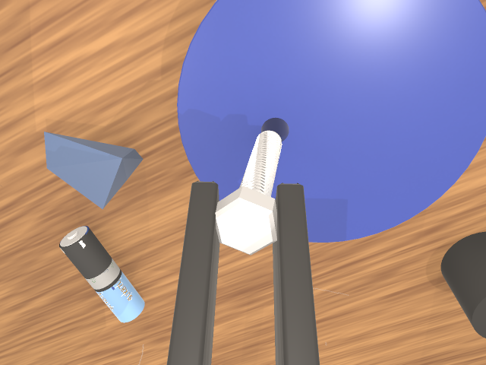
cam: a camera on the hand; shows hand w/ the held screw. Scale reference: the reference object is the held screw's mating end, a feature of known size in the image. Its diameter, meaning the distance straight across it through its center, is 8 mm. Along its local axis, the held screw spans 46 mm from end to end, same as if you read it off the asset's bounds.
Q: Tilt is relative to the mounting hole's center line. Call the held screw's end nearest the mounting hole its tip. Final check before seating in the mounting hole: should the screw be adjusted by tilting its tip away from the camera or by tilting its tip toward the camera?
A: It should be adjusted by tilting its tip 2° toward the camera.
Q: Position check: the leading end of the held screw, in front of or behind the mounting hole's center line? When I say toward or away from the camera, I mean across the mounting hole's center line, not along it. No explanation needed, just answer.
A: Behind
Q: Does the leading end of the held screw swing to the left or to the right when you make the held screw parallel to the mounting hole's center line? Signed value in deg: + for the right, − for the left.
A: -8
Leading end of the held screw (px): (269, 142)
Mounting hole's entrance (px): (275, 130)
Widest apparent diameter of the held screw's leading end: 25 px
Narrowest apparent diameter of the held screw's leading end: 23 px
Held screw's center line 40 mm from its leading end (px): (248, 214)
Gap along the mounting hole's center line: 2.6 mm
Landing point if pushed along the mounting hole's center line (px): (269, 138)
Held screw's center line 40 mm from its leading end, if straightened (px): (275, 218)
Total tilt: 9°
